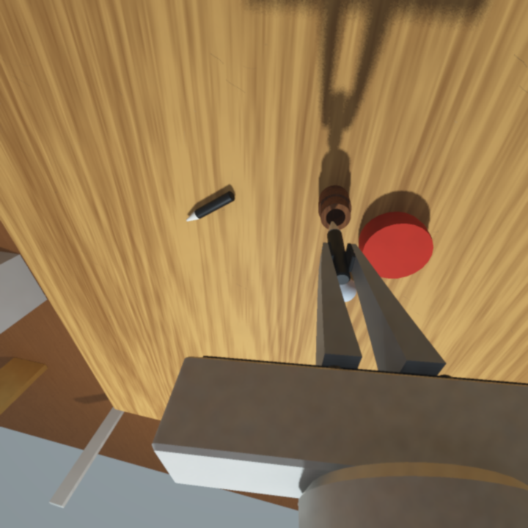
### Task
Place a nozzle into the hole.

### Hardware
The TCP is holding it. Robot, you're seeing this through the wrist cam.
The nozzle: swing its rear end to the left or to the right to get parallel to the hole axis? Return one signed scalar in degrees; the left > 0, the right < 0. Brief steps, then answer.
Tip at (332, 222)
50 mm back along its center line: (339, 267)
If it were straight, that would be at (335, 257)
The difference has a component of 3.0 px to the right
At about 1.75 px/mm, that's 3.0 / 1.75 = 1.7 mm
Its rear end leans asin(1.7 / 50) = 2° that way, so its tip points to the left
Answer: +2
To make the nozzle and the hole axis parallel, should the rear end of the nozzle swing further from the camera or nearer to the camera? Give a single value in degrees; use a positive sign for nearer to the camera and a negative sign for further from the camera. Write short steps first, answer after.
If it were straight, the nozzle would be seen about 24° from end-on
It's seen about 33° from end-on
Its rear end leans 33 - 24 = 9° further from the camera, so its tip points nearer to the camera
Answer: +9
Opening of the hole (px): (335, 217)
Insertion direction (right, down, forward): [0.20, -0.54, 0.82]
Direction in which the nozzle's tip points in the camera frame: [0.12, -0.67, 0.73]
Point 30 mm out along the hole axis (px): (337, 234)
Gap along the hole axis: 8.6 mm
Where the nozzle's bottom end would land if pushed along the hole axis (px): (332, 217)
